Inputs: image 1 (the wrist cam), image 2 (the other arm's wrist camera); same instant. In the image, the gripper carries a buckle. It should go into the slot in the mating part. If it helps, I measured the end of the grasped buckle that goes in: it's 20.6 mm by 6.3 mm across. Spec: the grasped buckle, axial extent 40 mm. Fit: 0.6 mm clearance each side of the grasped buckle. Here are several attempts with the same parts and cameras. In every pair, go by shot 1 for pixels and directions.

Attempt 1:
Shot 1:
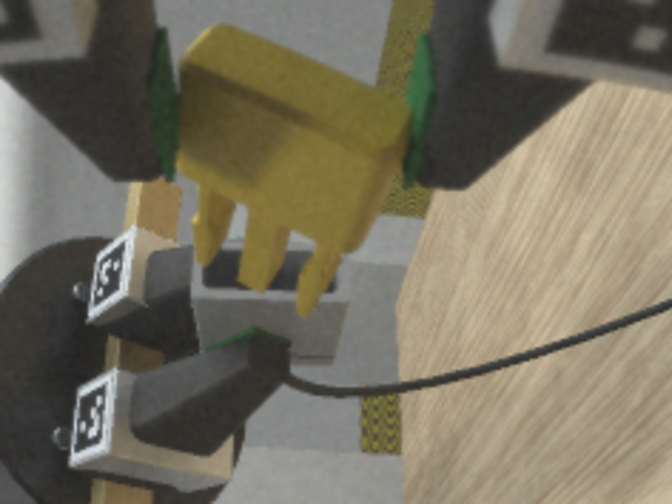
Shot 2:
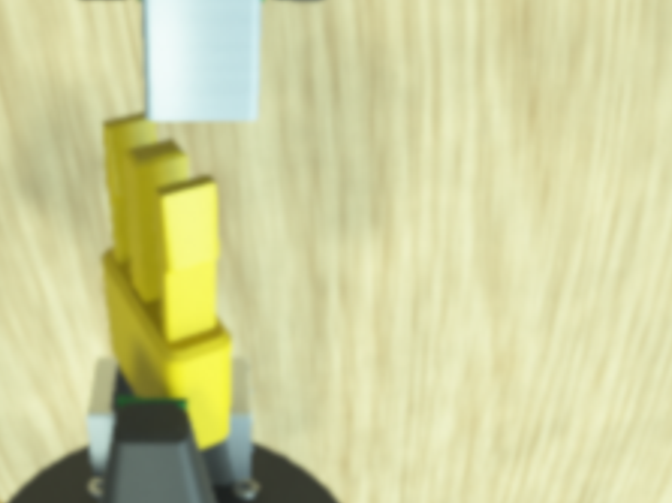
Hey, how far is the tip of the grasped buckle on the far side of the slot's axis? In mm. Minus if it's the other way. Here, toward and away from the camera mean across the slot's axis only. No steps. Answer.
-5.3
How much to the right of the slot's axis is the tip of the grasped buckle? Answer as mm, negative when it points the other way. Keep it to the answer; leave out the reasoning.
-1.6
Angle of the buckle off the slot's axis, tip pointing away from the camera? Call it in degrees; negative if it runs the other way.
0
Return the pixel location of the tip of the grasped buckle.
(260, 273)

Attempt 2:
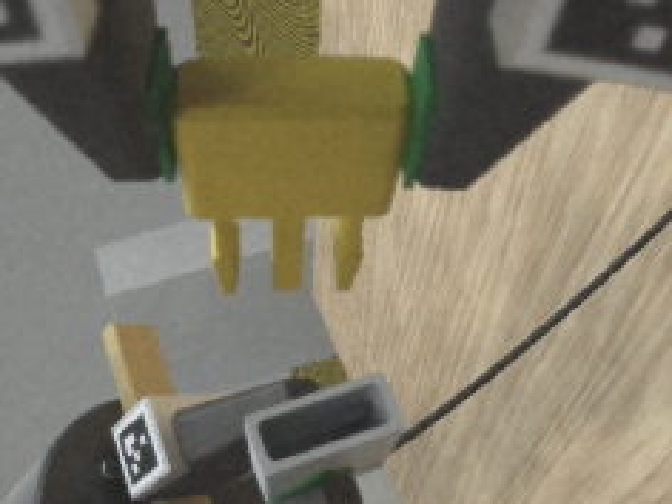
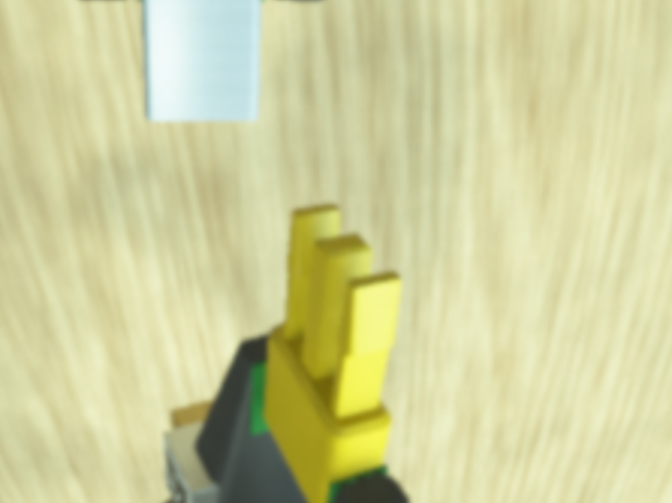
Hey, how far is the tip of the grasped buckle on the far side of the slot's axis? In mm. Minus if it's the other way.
15.5
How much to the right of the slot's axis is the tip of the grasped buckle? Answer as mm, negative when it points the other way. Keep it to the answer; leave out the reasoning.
-7.6
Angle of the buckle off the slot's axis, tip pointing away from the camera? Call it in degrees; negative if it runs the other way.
0
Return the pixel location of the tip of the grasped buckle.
(285, 274)

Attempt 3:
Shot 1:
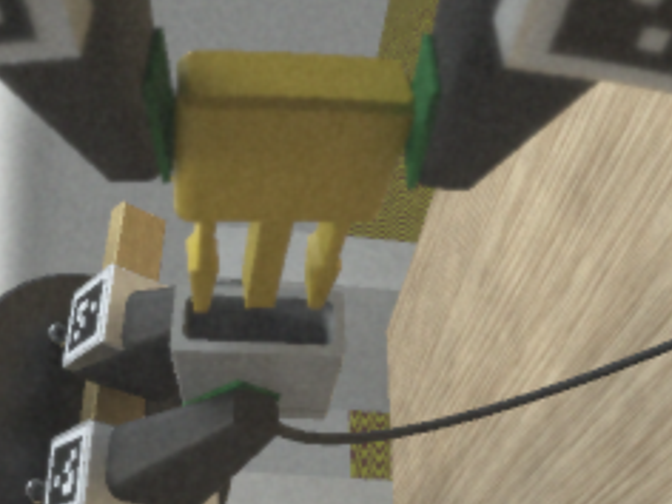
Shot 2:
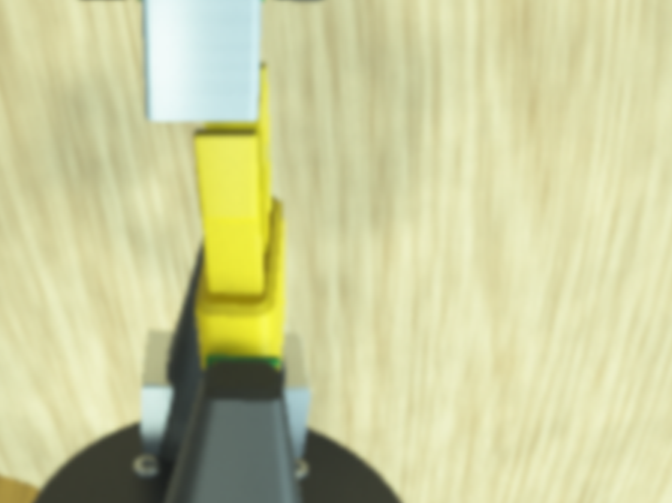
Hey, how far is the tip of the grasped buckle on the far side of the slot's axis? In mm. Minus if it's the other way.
3.4
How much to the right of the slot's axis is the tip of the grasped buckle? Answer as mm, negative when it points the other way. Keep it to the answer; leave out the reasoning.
-0.4
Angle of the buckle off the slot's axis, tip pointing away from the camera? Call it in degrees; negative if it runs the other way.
-4
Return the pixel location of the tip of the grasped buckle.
(257, 291)

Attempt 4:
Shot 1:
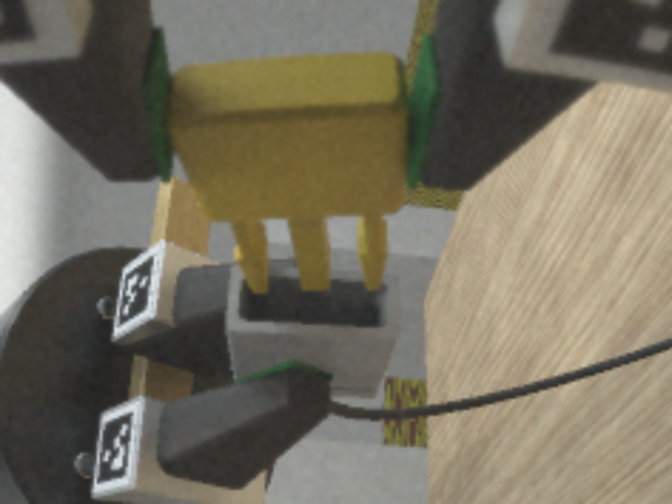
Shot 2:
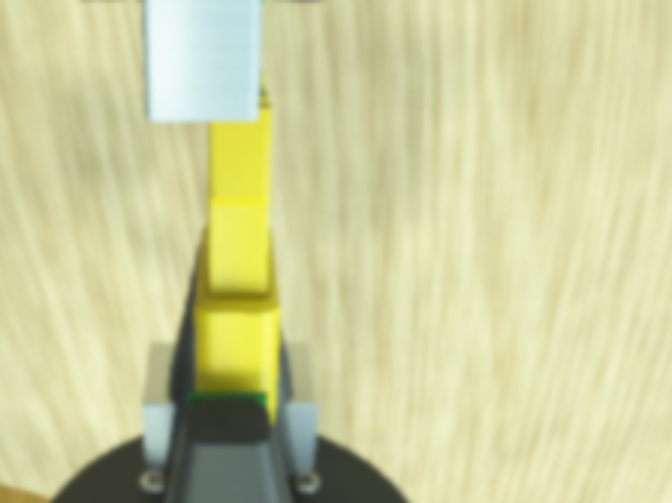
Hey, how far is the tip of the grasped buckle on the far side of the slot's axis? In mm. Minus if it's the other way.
4.0
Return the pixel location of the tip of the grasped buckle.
(316, 272)

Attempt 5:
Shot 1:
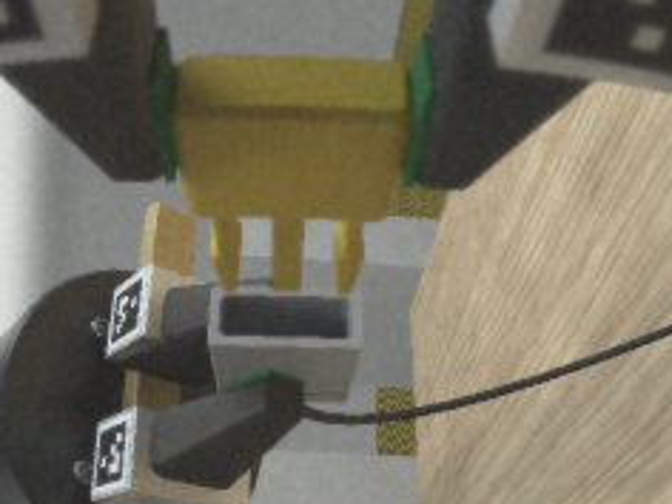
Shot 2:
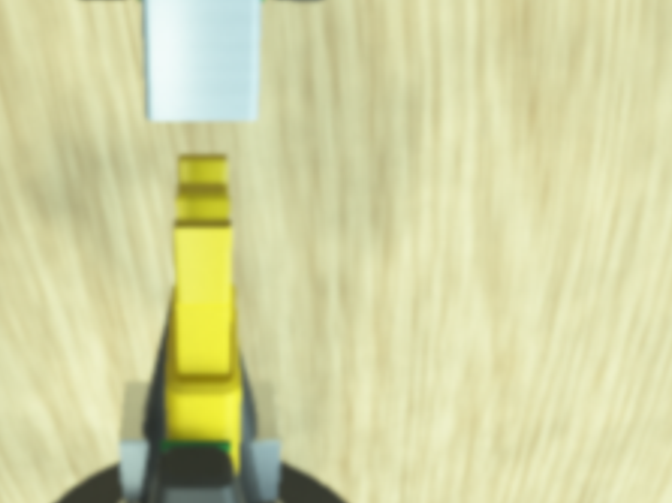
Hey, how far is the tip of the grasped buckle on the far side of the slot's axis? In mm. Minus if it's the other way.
0.0
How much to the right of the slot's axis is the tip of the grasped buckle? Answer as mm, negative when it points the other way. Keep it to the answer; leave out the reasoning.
0.0
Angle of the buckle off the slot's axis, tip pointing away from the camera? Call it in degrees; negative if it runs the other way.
0
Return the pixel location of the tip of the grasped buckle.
(286, 274)

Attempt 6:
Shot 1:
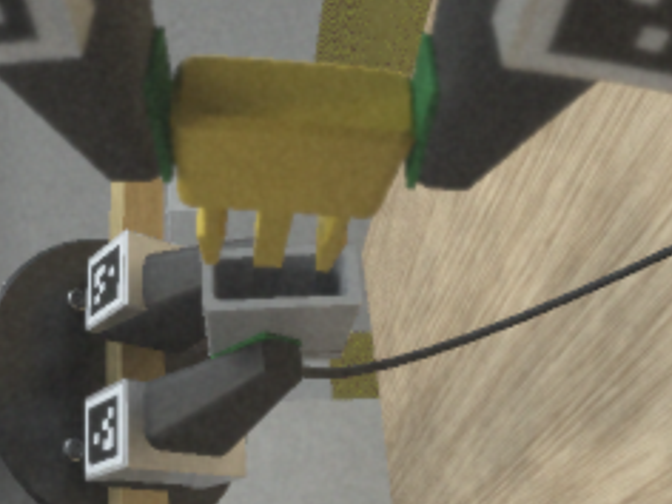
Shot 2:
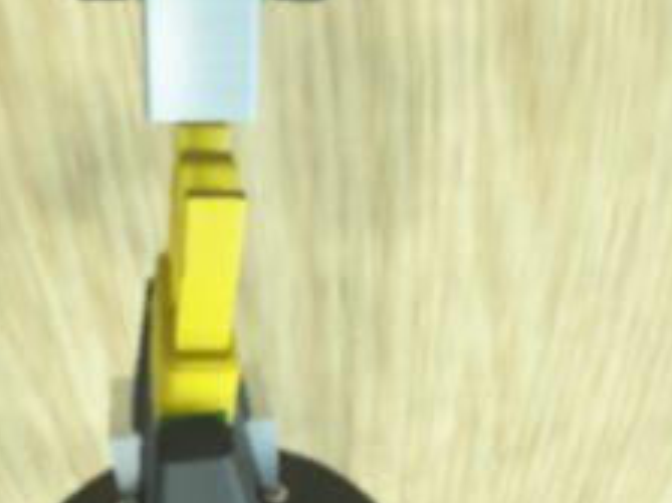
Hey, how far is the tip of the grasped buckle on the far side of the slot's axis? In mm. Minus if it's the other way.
0.3
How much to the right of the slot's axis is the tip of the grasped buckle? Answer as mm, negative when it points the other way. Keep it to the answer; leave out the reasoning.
-2.4
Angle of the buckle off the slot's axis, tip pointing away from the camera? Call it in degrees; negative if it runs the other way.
4
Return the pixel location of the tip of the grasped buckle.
(267, 248)
